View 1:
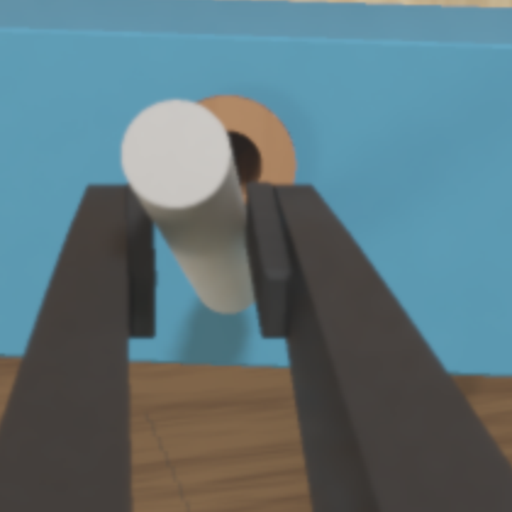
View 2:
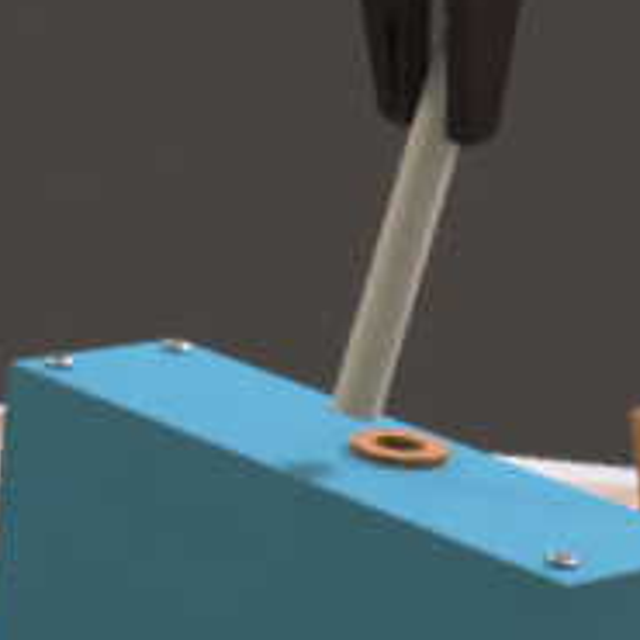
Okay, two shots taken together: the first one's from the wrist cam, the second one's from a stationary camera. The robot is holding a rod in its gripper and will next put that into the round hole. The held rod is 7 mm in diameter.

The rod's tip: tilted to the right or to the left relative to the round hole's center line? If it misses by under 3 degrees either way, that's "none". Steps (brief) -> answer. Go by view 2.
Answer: Tip at (353, 417)
30 mm back along its center line: (412, 215)
If it were straight, that would be at (377, 212)
The difference has a component of 34.8 px to the right
At about 7.14 px/mm, that's 34.8 / 7.14 = 4.9 mm
Its rear end leans asin(4.9 / 30) = 9° that way, so its tip points to the left
So: Left
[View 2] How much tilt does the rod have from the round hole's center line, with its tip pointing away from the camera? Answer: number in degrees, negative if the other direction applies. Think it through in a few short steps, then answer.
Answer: If it were straight, the rod would be seen about 74° from end-on
It's seen about 92° from end-on
Its rear end leans 92 - 74 = 18° further from the camera, so its tip points nearer to the camera
So: -18
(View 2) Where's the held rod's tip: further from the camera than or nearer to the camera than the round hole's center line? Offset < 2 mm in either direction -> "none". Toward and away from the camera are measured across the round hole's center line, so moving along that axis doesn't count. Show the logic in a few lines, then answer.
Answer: Tip at (353, 417), round hole at (399, 443)
Gap along the axis ≈ 5.5 mm
Pushed straight in, it lands at (349, 453)
Its miss has a component of 16.3 px nearer to the camera
Scale that way ≈ 1.93 px/mm
Offset = 16.3 / 1.93 = 8.4 mm
So: Nearer
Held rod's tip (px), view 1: (228, 279)
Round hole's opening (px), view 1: (226, 165)
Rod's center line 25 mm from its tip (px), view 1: (214, 247)
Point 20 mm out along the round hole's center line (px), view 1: (231, 199)
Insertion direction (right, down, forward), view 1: [0.04, -0.12, 0.99]
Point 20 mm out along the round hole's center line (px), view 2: (415, 310)
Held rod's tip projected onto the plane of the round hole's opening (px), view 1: (227, 267)
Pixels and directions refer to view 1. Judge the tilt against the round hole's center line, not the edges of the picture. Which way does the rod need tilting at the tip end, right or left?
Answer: Left
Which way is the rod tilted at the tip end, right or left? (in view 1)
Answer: Right
